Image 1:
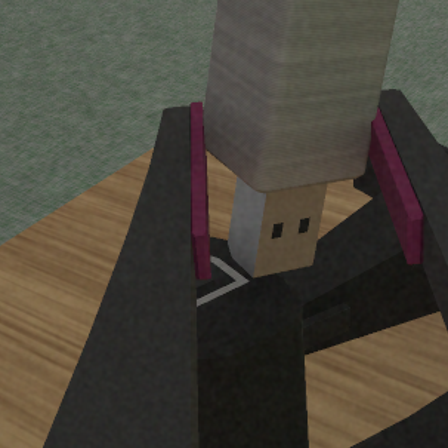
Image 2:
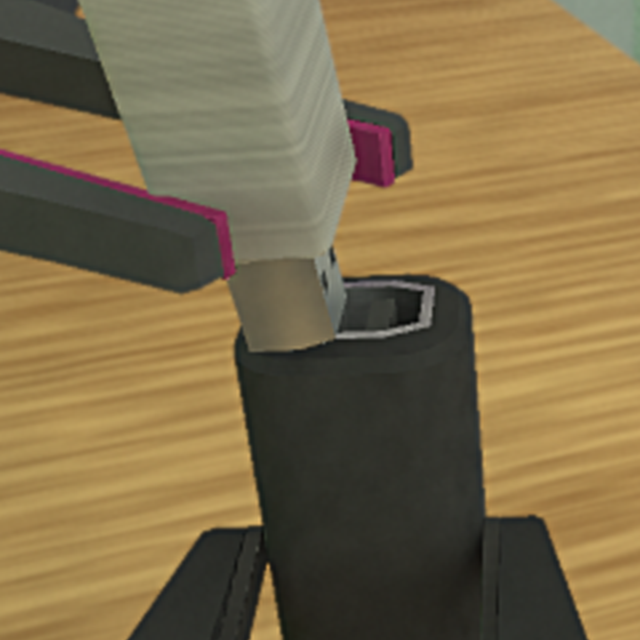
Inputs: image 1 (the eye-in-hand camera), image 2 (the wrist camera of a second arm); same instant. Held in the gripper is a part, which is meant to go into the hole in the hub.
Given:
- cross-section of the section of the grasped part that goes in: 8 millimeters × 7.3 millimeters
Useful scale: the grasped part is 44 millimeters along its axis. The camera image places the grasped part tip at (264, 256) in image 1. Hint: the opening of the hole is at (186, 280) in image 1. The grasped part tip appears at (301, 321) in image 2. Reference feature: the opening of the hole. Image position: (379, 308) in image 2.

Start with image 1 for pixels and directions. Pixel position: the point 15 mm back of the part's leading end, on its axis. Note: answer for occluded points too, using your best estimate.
(284, 136)
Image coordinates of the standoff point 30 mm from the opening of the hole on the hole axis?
(159, 38)
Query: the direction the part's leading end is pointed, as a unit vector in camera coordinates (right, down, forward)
[-0.10, 0.92, 0.38]
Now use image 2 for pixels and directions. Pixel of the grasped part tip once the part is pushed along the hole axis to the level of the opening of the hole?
(305, 350)
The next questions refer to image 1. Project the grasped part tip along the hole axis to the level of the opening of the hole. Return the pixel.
(266, 278)
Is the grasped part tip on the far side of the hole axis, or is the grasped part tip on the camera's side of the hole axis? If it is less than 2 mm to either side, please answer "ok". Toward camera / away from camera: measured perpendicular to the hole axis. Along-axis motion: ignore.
ok
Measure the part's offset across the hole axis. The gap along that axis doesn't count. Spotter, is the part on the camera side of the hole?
Yes
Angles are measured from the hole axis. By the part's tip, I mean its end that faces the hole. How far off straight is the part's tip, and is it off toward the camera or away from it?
2.5°, toward the camera
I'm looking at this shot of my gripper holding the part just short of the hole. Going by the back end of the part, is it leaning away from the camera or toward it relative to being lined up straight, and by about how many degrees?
Away from the camera, 2.5°
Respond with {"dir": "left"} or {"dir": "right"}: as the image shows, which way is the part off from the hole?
{"dir": "right"}
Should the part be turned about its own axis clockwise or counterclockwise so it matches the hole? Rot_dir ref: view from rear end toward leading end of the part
counterclockwise
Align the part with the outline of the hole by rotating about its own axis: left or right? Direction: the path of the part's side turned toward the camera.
right
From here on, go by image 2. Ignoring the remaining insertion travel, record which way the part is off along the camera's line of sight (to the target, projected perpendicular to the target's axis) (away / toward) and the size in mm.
Toward, 6.0 mm
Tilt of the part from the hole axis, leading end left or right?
right
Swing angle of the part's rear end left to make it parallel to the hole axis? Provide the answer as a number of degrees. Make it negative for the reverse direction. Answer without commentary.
-6.1
